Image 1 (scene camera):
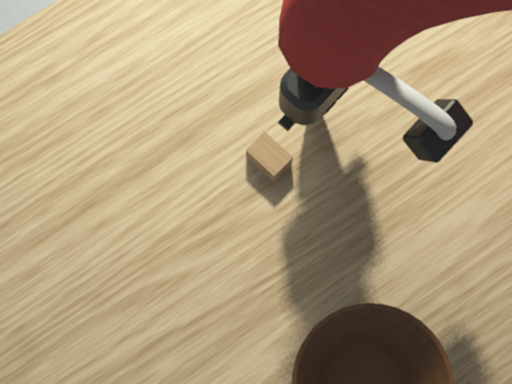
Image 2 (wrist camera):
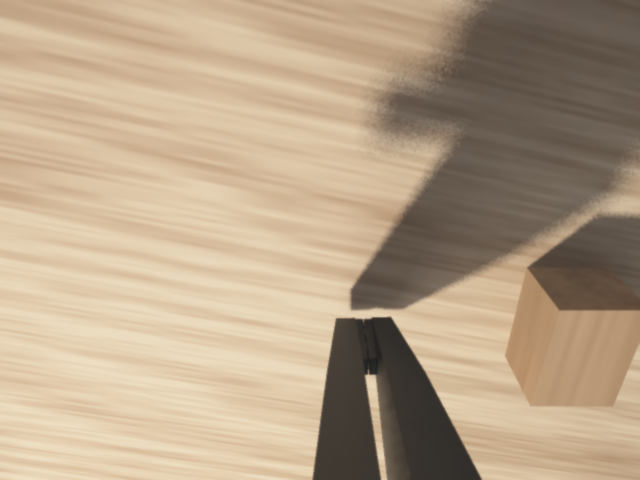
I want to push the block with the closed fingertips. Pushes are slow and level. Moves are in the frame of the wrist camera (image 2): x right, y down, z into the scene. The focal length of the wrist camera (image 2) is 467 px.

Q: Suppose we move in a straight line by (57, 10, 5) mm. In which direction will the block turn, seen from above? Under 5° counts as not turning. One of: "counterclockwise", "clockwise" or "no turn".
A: counterclockwise

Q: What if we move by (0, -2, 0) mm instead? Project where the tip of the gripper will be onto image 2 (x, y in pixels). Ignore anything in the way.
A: (363, 319)

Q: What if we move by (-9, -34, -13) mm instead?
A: (334, 206)
